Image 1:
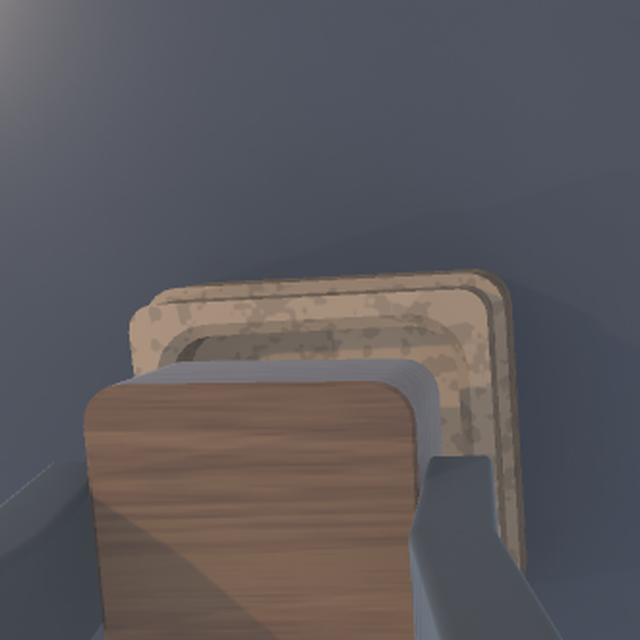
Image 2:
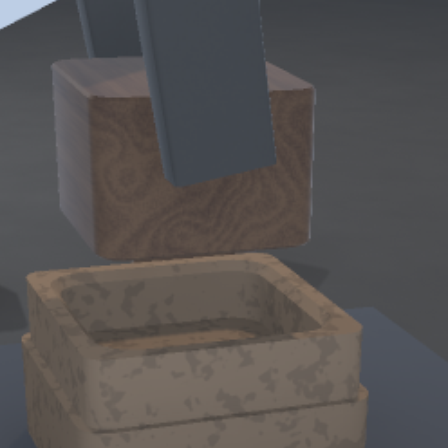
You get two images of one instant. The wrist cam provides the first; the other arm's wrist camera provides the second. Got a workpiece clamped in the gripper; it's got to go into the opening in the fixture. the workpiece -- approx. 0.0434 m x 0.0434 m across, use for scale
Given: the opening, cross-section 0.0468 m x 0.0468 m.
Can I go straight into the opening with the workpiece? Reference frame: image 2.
Not yet. Turn the workpiece 2 degrees counterclockwise, as seen from its back end. Then push it straight in.

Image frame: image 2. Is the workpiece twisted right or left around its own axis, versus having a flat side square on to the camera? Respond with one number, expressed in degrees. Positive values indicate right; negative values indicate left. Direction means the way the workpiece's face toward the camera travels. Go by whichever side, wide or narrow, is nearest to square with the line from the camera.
15
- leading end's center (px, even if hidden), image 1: [302, 501]
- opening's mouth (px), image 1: [321, 475]
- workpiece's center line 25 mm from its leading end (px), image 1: [264, 539]
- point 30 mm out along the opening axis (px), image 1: [281, 513]
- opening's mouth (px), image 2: [187, 300]
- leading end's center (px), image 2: [181, 225]
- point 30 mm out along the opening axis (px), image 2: [186, 154]
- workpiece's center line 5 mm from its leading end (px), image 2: [181, 200]
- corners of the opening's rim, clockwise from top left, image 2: [52, 277], [253, 259], [333, 325], [108, 349]
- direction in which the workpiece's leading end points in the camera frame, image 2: [-0.02, 0.87, 0.49]
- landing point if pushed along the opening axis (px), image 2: [182, 301]
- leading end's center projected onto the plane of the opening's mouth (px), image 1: [322, 482]

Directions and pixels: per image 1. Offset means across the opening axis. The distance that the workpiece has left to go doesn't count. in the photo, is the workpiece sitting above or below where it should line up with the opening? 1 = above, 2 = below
2
